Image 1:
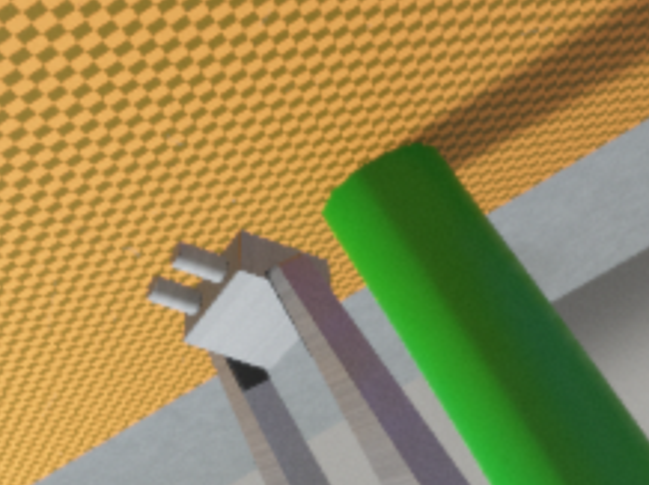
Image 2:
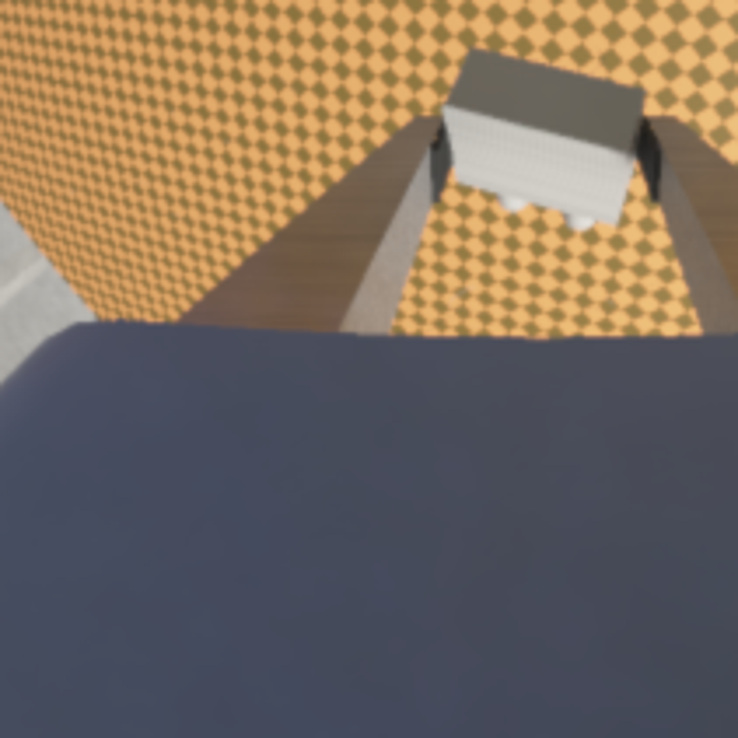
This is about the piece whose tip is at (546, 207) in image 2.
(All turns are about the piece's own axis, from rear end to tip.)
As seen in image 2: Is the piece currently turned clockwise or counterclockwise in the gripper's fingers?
clockwise
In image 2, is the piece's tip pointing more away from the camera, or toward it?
away
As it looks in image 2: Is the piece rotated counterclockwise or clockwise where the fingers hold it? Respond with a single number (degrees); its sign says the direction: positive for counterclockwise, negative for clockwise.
-18
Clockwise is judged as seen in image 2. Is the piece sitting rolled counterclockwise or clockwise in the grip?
clockwise
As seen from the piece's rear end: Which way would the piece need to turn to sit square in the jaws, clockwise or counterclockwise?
counterclockwise
